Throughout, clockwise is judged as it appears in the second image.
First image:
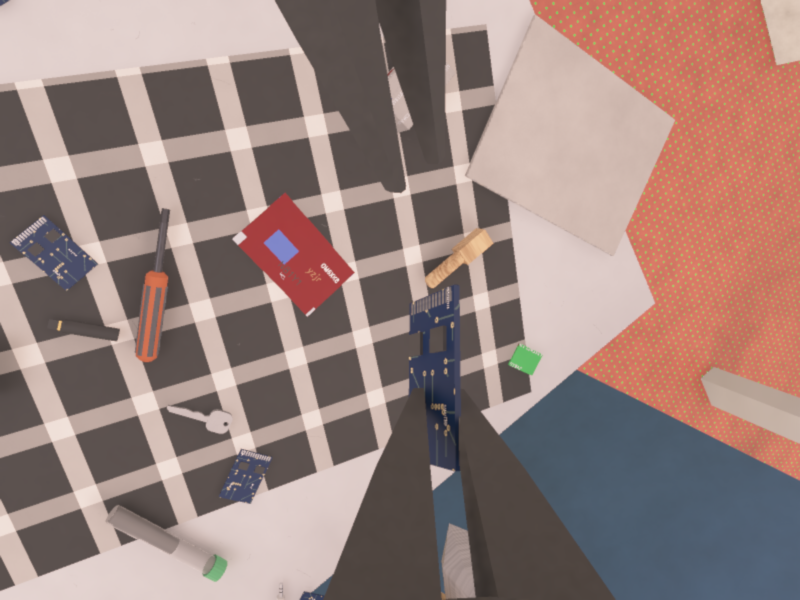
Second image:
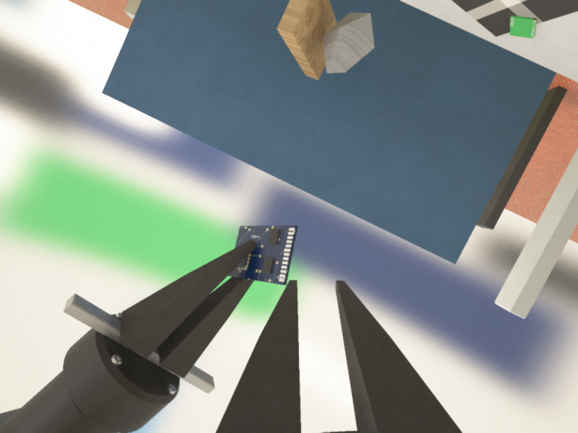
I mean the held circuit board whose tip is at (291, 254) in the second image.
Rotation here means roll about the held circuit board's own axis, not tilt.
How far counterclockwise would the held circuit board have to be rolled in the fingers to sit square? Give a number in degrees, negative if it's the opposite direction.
-23
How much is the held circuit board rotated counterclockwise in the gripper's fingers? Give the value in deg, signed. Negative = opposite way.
23
